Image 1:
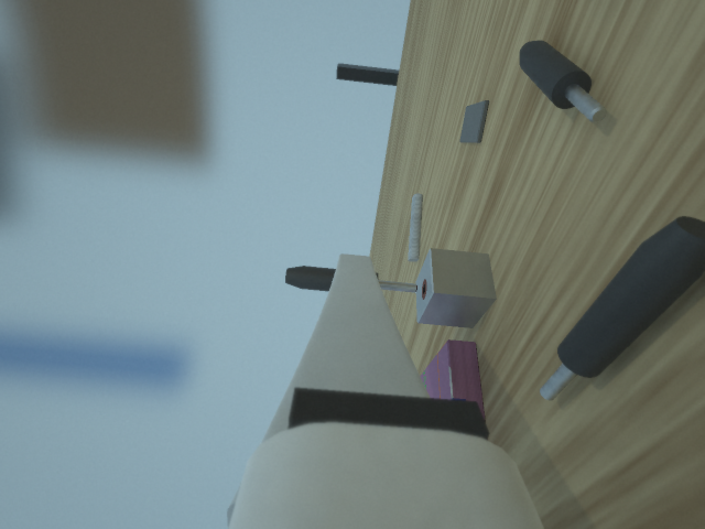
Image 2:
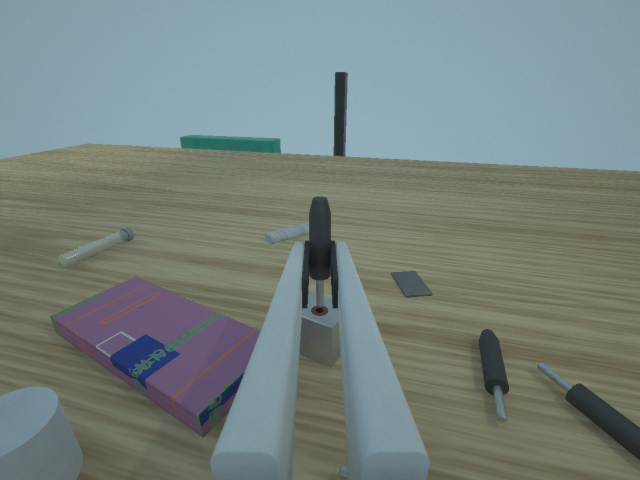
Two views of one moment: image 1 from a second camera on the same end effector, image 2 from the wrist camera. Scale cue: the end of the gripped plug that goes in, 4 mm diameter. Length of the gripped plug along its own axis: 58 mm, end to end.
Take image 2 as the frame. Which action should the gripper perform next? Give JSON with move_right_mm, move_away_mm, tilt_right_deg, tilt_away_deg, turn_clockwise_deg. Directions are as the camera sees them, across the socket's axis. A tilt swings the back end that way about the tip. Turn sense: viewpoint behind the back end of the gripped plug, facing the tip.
{"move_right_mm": -0.1, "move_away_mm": 0.0, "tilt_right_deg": 0, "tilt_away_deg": 0, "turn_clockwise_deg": 0}
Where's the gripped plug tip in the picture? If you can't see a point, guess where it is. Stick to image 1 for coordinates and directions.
(416, 288)
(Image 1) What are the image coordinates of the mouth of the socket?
(424, 289)
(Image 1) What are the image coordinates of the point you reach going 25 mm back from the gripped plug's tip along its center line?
(361, 282)
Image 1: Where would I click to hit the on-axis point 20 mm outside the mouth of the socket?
(379, 284)
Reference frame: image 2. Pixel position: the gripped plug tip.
(319, 305)
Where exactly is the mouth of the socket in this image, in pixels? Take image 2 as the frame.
(319, 310)
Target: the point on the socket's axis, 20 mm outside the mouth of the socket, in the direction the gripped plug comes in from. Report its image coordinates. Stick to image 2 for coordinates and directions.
(319, 277)
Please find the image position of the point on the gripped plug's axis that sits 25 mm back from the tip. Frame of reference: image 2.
(319, 262)
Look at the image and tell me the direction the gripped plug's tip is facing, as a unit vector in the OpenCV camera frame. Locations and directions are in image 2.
[0.00, 0.91, 0.41]
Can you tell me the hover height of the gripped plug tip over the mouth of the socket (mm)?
3.4
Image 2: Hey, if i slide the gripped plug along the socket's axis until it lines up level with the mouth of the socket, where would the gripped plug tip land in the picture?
(319, 310)
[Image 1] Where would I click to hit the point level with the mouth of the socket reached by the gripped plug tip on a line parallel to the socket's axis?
(424, 289)
